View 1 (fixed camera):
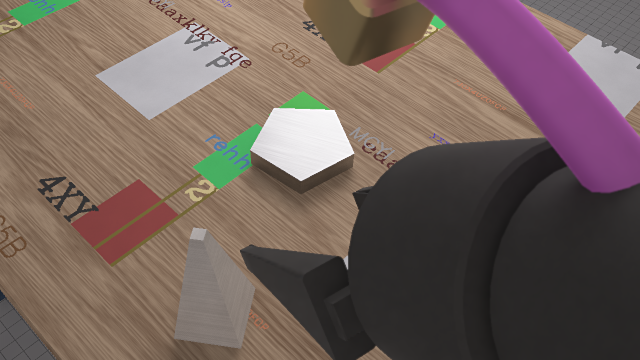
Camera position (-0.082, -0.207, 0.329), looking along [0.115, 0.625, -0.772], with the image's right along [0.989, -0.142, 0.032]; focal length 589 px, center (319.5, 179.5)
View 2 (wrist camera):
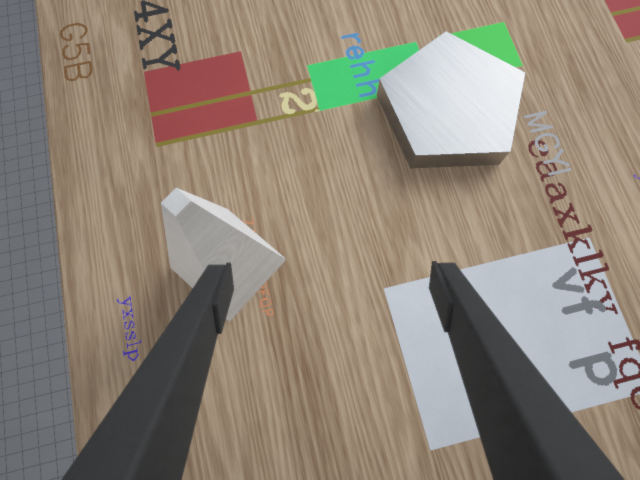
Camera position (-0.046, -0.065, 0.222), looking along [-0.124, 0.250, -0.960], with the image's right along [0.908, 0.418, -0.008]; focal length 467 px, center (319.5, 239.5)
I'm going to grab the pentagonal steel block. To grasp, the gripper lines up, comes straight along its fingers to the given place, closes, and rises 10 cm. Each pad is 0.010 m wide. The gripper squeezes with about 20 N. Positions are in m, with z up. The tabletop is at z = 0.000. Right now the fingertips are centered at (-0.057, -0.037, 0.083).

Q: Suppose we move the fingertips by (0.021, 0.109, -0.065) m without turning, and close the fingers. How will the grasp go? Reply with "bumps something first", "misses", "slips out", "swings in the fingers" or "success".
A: slips out

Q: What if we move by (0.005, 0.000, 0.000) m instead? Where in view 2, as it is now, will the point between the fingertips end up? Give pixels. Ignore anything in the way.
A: (344, 281)

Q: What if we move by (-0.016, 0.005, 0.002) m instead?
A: (291, 239)

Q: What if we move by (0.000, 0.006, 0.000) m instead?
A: (339, 257)

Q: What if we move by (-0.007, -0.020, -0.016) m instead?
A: (284, 331)
